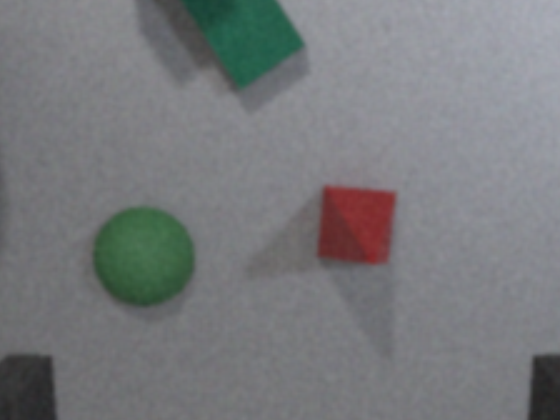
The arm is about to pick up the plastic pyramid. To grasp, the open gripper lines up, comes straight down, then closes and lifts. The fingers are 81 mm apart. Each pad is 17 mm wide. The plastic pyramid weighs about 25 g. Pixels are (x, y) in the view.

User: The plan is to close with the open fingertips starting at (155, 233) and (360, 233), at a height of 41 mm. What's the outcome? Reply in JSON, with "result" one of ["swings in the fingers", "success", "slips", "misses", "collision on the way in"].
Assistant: {"result": "collision on the way in"}
